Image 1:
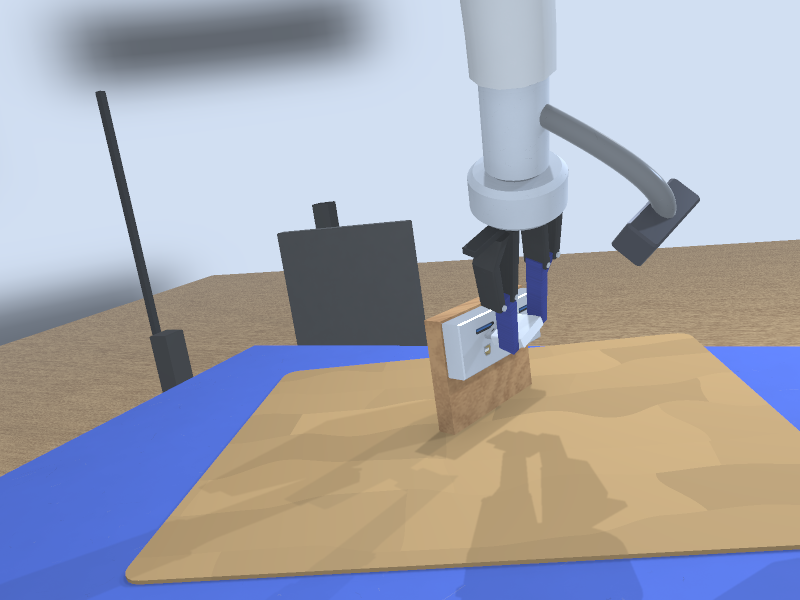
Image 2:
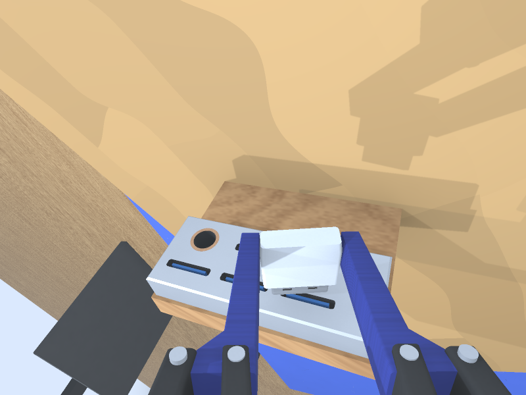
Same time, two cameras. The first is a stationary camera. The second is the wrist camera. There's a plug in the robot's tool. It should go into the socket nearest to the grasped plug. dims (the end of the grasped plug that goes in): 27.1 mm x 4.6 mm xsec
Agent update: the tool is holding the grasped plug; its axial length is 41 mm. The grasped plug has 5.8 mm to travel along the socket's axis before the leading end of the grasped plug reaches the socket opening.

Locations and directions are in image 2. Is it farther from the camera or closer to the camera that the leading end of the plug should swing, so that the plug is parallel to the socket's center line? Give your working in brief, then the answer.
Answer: If it were straight, the plug would be seen about 31° from end-on
It's seen about 29° from end-on
Its back end leans 31 - 29 = 2° closer to the camera, so its leading end points farther from the camera
Answer: closer

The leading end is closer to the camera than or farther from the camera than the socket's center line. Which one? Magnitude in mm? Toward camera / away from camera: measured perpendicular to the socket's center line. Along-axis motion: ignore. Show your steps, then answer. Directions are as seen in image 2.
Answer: Image 2: leading end at [299, 289], socket at [307, 298]
Image 1: leading end at [493, 327], socket at [485, 327]
Let g be the gap along the axis, d the offset away from image 2's camera, and s the offset to the right in image 2
s ≈ -3.3 mm
In image 2 it looks 4.3 mm out along the axis: 0.5 g + 0.87 d + 0.02 s = 4.3
In image 1 it looks 6.8 mm out along the axis: 0.82 g + 0.38 d - 0.43 s = 6.8
Solving: g = 5.8 mm, d = 1.7 mm
Answer: 1.7 mm farther

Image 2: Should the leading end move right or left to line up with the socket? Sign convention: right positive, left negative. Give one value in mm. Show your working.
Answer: Leading end at [299, 289], socket at [307, 298]
Gap along the axis ≈ 5.8 mm
Pushed straight in, it lands at [300, 295]
Its miss has a component of 6.7 px left
Scale that way ≈ 2.02 px/mm
Offset = 6.7 / 2.02 = 3.3 mm
Answer: 3.3

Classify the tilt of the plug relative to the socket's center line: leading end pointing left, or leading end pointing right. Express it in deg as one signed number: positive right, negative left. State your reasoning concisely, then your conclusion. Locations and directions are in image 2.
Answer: Leading end at [299, 289]
30 mm back along its center line: [299, 253]
If it were straight, that would be at [295, 252]
The difference has a component of 4.7 px right
At about 2.35 px/mm, that's 4.7 / 2.35 = 2.0 mm
Its back end leans asin(2.0 / 30) = 4° that way, so its leading end points left
Answer: -4

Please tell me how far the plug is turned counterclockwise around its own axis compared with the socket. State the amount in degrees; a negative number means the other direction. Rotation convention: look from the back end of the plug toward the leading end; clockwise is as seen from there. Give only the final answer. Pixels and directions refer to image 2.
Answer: 22
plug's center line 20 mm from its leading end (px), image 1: [511, 329]
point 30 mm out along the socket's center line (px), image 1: [514, 330]
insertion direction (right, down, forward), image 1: [-0.73, -0.05, 0.68]
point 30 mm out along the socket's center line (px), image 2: [303, 262]
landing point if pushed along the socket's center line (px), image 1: [487, 327]
